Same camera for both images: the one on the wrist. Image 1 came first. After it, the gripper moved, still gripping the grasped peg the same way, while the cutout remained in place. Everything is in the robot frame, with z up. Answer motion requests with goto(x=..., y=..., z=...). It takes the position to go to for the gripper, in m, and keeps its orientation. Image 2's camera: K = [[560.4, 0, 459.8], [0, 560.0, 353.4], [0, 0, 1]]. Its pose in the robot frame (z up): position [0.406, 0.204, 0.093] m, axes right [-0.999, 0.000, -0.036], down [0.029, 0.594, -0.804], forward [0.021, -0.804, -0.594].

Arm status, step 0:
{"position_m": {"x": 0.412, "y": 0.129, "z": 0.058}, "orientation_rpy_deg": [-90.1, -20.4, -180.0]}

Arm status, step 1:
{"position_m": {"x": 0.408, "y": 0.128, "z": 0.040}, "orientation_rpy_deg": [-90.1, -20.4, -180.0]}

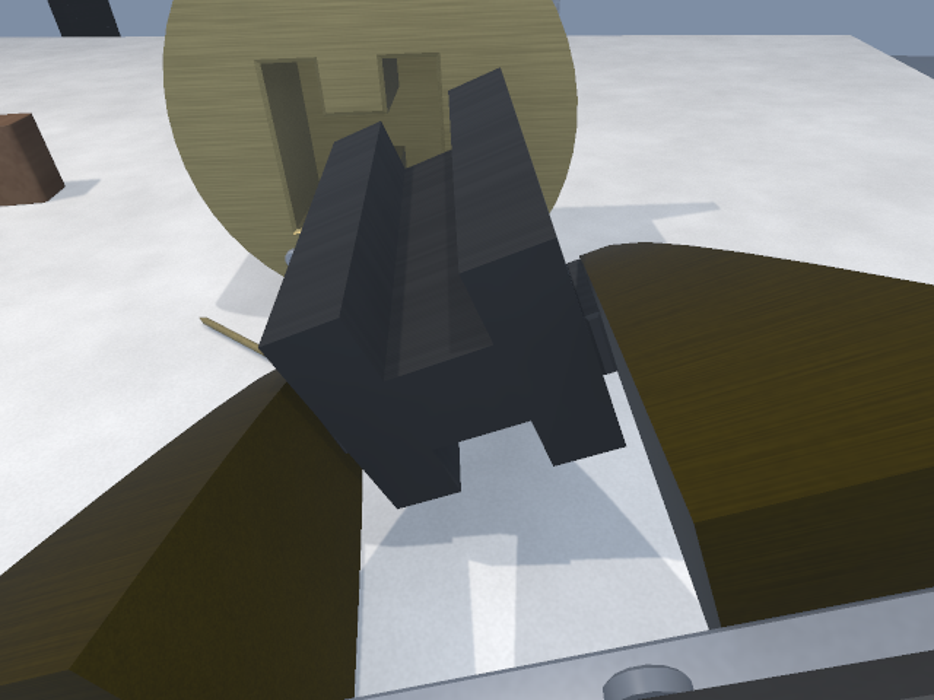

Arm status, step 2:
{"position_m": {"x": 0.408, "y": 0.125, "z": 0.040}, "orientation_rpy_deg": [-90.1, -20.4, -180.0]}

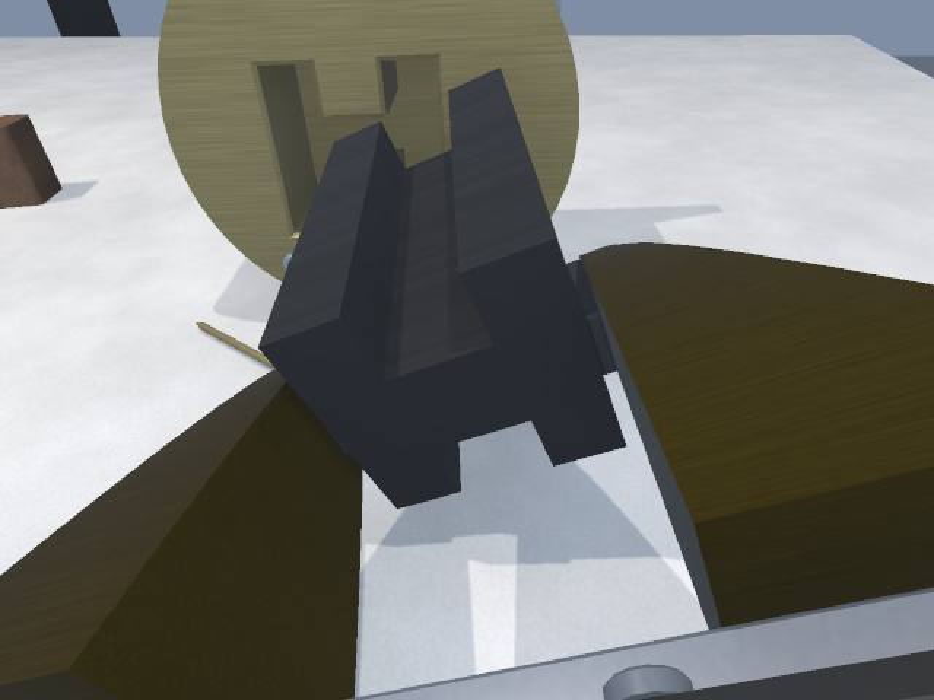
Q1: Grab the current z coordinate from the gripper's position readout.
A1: 0.040 m

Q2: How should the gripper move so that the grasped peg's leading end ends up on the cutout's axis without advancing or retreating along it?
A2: goto(x=0.430, y=0.125, z=0.046)

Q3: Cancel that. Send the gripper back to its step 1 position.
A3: goto(x=0.408, y=0.128, z=0.040)
